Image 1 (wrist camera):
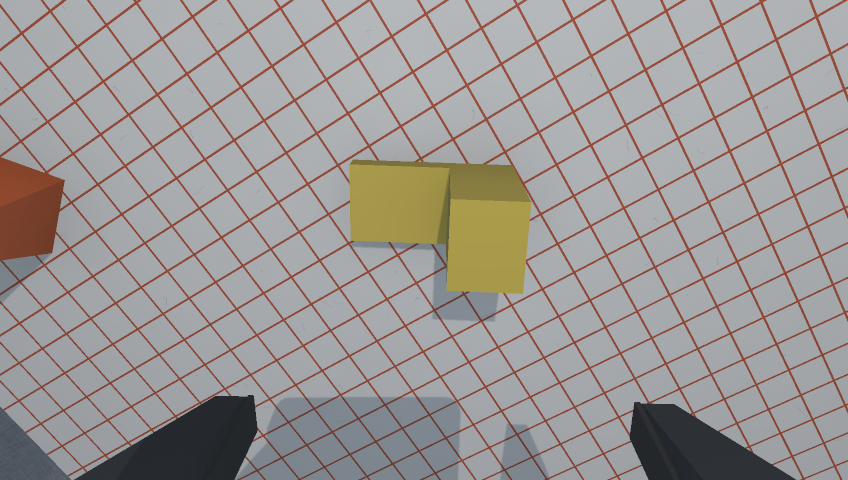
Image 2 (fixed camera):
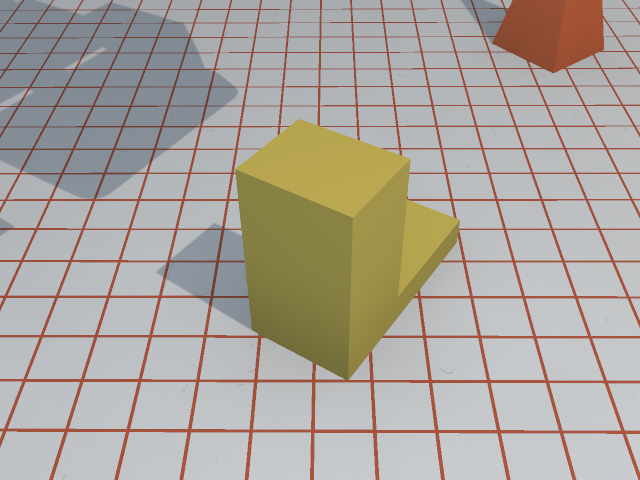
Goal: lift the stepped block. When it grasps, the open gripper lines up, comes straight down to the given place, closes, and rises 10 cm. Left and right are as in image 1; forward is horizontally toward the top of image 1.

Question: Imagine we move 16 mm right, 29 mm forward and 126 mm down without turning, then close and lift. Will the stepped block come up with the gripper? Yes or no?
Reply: Yes
